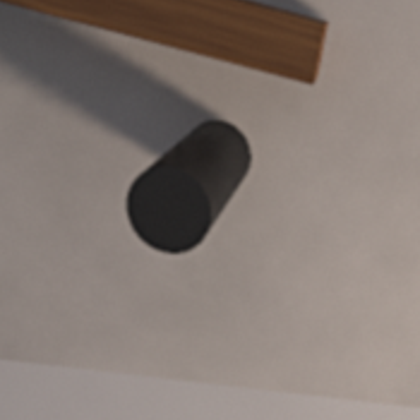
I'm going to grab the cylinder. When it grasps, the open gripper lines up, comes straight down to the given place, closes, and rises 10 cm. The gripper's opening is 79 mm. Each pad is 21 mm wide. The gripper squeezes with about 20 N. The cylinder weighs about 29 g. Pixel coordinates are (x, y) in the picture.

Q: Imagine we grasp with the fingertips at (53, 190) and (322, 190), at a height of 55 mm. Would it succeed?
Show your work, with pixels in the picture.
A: Way in: clear.
The fingers overlap it by 25 mm from their tips.
Width at the pads: 22 mm
Once gripped, the pads press on it head-on.
Weight: about 29 g
Center of mass: (197, 179), 0 mm horizontally from the middle of where it's gripped
The pads can hold that.
Answer: Yes
